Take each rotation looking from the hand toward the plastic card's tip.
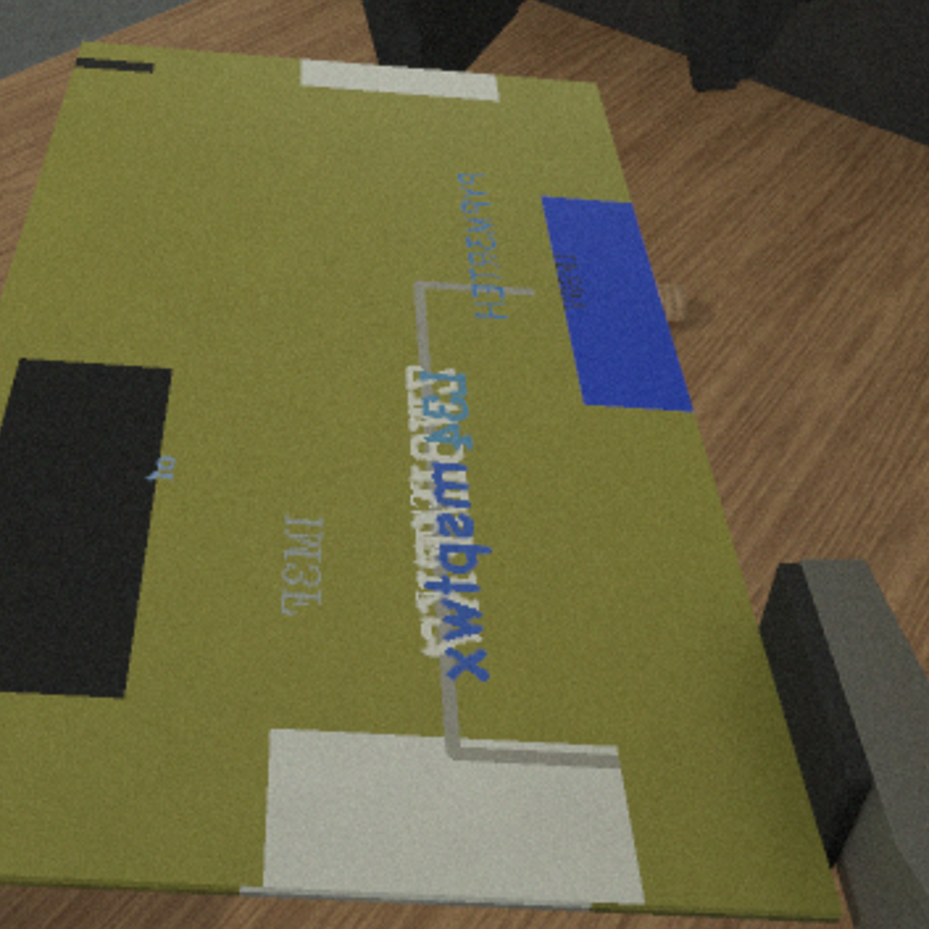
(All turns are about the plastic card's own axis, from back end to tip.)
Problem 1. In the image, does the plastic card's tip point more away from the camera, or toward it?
Away
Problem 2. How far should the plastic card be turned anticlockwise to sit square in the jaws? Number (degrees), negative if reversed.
5
